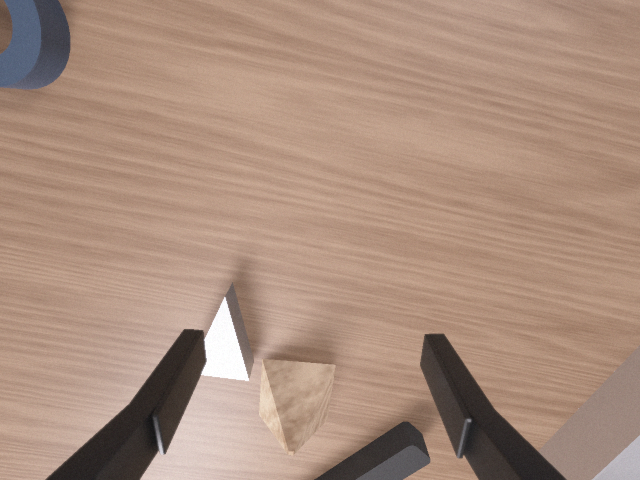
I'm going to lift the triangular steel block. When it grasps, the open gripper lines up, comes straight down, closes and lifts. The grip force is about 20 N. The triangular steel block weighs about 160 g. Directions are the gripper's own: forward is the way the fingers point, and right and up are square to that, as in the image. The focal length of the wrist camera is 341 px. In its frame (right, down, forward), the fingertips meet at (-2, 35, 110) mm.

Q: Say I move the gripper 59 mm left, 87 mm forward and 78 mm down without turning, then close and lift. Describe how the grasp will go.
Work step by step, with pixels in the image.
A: Open fingertips: (167, 357) and (277, 359)
Their height above the table: 13 mm
Way in: clear.
The fingers overlap it by 5 mm from their tips.
Width at the pads: 34 mm
Once gripped, the pads press on it about 20° from head-on.
Weight: about 160 g
Center of mass: (224, 342), 10 mm horizontally from the middle of where it's gripped
The pads can hold that.
Answer: It's held firmly, and lifts cleanly.

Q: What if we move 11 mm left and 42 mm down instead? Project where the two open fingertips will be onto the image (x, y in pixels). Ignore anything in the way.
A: (187, 439) and (378, 442)

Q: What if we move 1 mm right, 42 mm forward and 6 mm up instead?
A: (237, 271) and (398, 274)

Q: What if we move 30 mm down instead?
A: (213, 415) and (411, 417)
